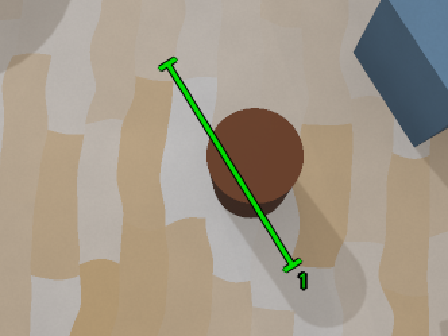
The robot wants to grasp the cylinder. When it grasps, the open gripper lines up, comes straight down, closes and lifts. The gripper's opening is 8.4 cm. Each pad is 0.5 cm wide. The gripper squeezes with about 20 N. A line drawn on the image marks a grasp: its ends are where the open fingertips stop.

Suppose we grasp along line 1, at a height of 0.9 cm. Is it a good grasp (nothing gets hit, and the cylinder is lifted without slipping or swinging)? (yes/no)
yes
